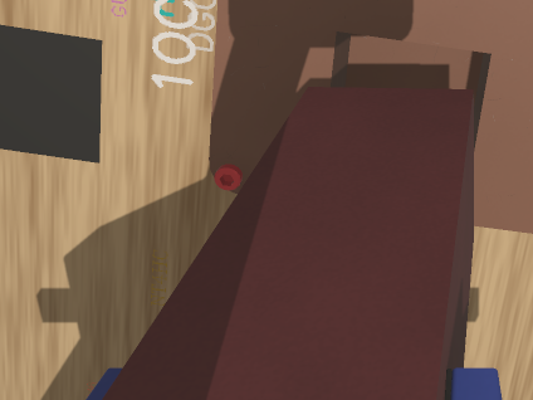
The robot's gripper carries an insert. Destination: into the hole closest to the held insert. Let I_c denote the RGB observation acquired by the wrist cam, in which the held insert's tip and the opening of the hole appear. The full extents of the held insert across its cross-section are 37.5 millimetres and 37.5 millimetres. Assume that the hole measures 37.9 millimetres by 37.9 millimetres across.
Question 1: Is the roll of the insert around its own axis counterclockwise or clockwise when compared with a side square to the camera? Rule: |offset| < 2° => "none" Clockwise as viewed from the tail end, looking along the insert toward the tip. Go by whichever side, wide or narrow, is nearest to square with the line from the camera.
Counterclockwise
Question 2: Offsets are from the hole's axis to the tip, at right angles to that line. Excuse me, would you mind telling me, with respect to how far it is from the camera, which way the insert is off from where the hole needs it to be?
Too far from the camera
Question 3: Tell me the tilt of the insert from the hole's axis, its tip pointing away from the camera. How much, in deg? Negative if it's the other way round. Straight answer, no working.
2.5
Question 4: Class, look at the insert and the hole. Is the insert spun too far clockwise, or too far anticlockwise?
anticlockwise
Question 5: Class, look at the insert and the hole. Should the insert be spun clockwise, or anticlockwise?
clockwise
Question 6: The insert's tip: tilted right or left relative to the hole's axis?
Right
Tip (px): (393, 163)
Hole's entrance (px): (404, 111)
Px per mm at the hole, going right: 4.0
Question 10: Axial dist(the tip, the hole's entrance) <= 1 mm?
No
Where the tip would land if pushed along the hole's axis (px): (400, 129)
